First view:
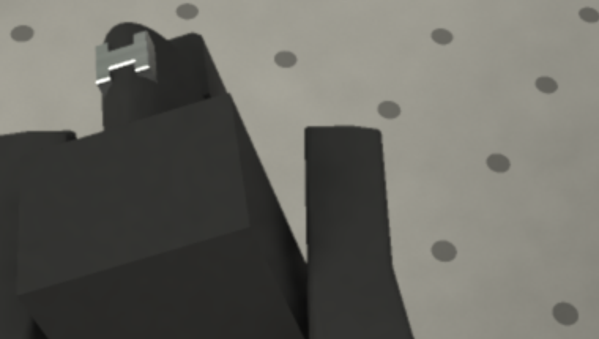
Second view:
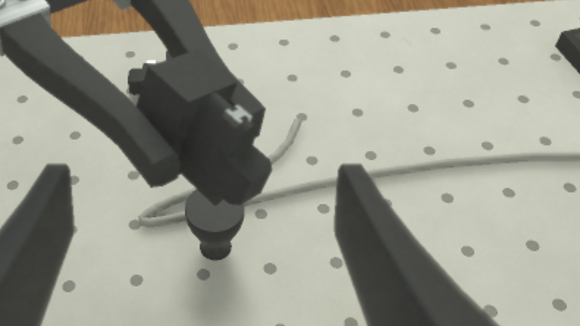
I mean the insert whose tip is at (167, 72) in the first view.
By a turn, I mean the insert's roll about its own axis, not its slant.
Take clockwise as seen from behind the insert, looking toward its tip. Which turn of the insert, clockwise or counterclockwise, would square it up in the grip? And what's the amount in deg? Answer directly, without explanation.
Clockwise, 15°
